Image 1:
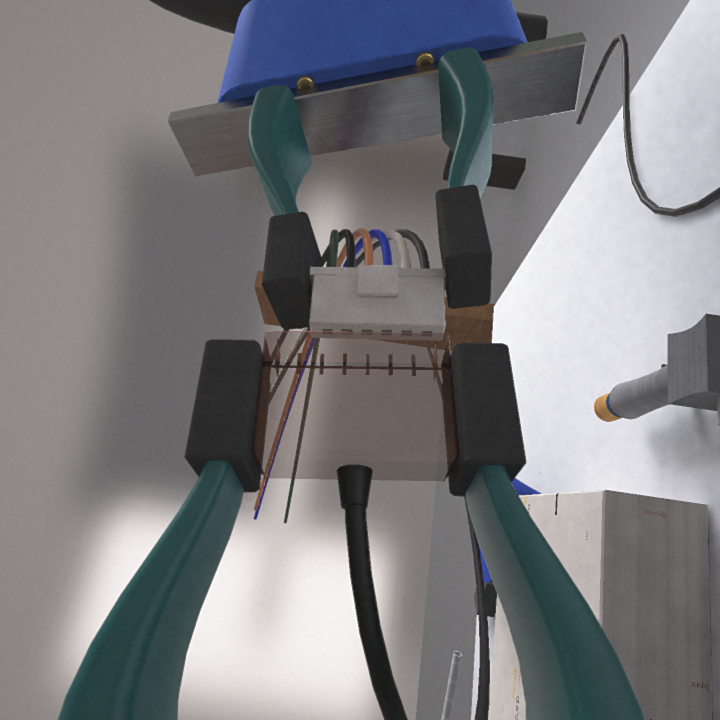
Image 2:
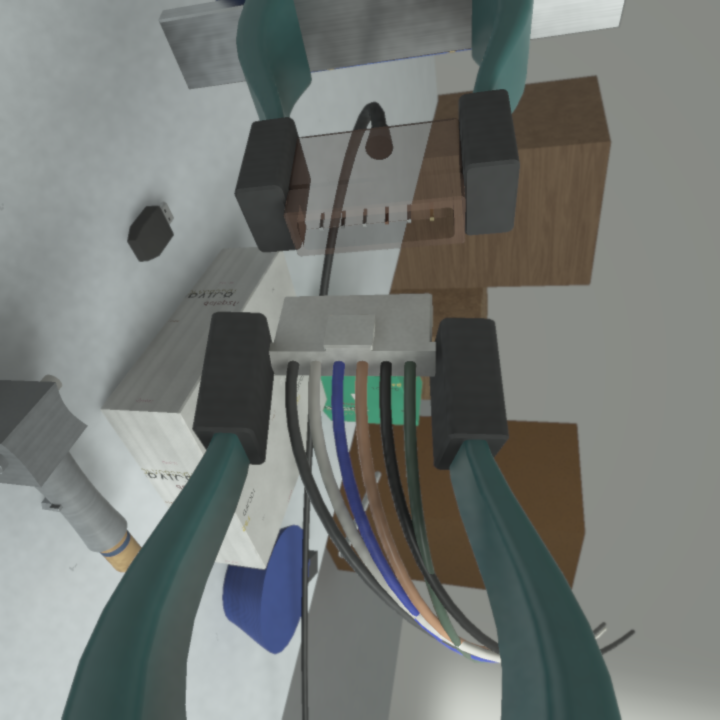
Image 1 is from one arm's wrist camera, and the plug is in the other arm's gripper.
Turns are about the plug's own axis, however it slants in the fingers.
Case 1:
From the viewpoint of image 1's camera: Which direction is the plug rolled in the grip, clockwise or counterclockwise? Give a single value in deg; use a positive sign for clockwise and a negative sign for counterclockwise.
8
